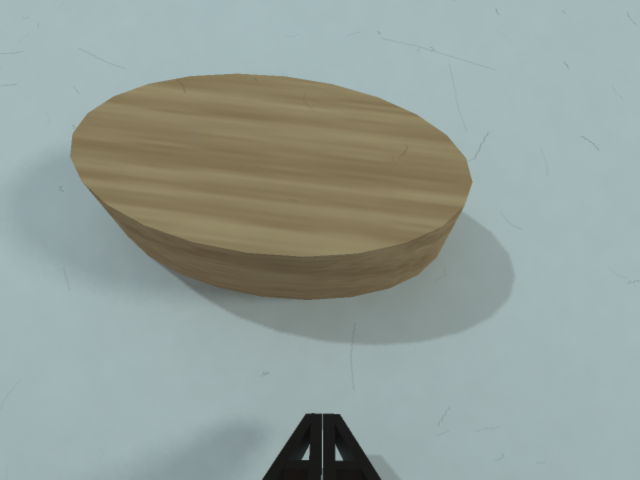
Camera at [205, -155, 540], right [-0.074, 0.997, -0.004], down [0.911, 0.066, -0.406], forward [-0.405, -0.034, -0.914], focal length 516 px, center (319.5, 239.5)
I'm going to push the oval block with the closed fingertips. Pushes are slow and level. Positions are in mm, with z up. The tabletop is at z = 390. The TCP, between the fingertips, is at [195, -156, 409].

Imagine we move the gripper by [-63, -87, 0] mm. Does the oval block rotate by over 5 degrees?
No
